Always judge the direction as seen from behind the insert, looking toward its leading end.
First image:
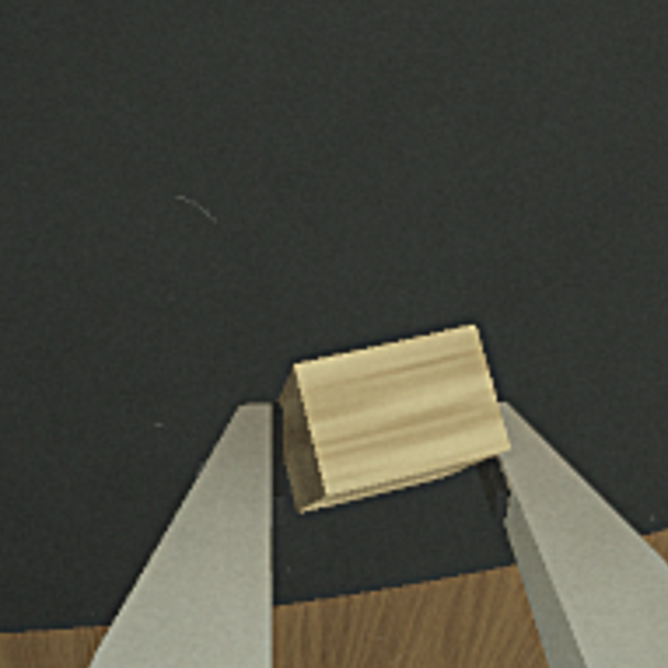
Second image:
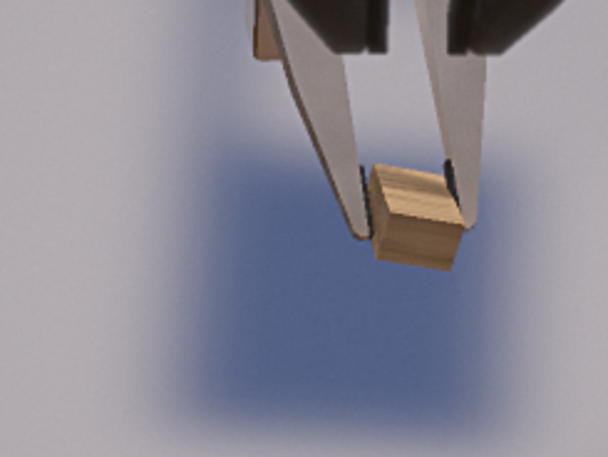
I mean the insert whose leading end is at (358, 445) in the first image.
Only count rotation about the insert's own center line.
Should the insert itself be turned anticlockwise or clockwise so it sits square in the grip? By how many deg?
clockwise, 13.2°
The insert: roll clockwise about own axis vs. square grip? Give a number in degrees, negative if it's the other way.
-13.2
